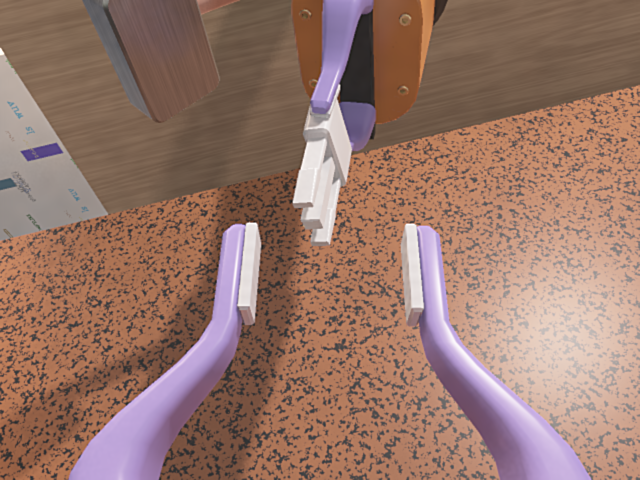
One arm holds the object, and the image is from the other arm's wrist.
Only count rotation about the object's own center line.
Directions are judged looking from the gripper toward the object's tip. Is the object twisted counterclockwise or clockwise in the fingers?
clockwise
